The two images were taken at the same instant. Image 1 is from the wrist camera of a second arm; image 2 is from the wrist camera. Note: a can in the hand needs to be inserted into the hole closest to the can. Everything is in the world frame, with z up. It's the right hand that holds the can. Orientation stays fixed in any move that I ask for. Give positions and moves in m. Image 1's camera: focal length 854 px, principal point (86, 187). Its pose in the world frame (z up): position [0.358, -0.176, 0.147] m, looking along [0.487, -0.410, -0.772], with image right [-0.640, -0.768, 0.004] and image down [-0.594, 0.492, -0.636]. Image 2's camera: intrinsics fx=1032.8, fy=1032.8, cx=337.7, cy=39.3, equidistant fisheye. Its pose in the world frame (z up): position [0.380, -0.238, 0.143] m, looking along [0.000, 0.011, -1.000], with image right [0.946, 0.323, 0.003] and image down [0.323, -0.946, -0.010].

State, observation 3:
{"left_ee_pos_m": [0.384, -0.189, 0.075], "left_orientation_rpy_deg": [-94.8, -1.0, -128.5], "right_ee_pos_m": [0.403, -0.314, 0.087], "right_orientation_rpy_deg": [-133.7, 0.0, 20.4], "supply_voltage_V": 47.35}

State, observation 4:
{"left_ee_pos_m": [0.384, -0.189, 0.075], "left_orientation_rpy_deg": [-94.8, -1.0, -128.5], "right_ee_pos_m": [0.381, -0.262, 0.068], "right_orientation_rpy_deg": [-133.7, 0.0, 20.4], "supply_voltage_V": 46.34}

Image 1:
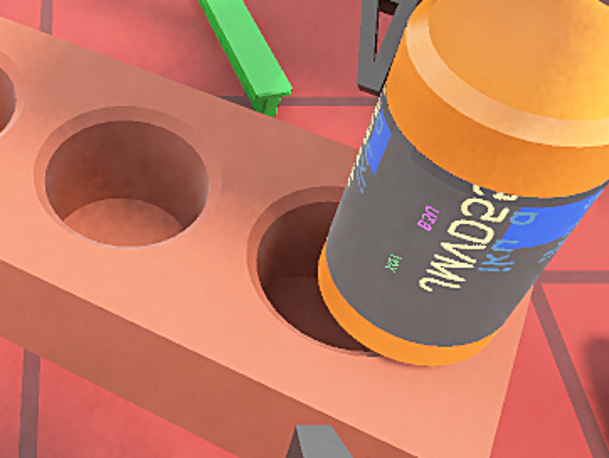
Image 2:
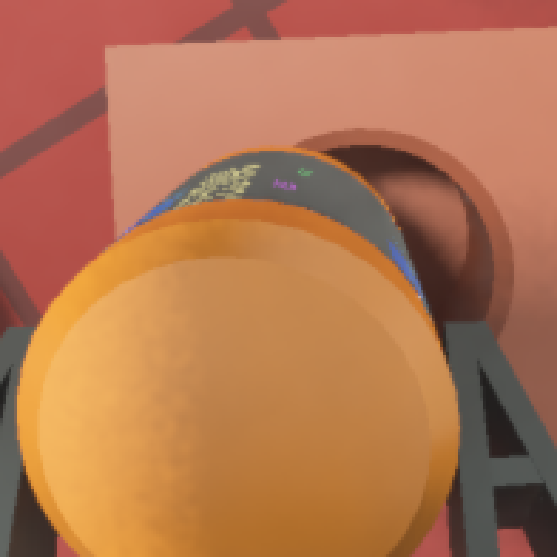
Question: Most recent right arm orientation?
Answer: [-133.7, 0.0, 20.4]
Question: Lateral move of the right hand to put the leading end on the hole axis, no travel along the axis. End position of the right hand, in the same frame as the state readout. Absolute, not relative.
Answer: [0.391, -0.260, 0.068]
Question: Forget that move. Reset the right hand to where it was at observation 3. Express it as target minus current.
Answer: [0.022, -0.052, 0.019]
